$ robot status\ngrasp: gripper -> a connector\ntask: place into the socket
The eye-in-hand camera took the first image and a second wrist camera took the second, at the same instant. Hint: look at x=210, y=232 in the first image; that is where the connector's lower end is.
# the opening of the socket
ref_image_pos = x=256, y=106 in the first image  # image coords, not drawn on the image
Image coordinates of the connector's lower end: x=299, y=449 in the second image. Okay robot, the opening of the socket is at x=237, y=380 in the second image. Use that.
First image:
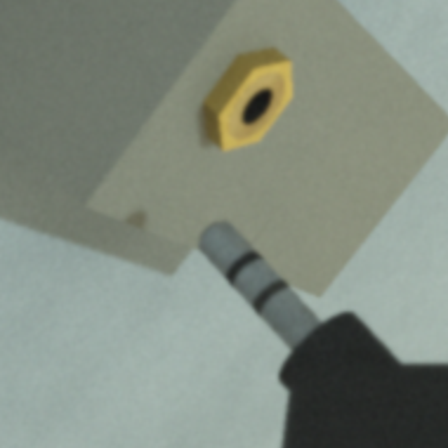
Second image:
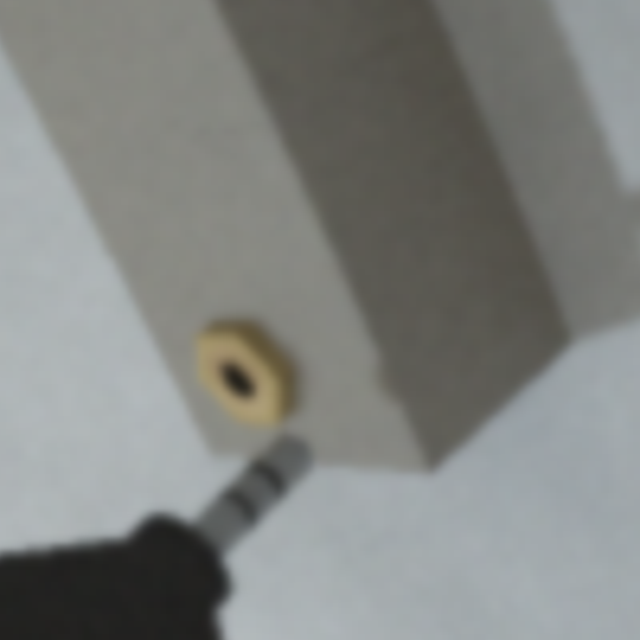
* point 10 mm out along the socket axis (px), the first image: x=339, y=175
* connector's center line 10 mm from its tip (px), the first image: x=286, y=314
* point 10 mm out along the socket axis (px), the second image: x=151, y=450
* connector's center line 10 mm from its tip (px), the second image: x=218, y=527
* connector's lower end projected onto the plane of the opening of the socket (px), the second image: x=341, y=412
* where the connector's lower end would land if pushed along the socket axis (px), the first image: x=170, y=196
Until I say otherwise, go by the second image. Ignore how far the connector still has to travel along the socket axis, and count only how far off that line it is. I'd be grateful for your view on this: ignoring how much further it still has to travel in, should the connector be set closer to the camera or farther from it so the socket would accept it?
farther
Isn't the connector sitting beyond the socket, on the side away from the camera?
No
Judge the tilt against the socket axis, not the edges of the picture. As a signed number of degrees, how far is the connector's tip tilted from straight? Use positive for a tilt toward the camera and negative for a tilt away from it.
-5°
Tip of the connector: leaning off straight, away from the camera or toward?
Away
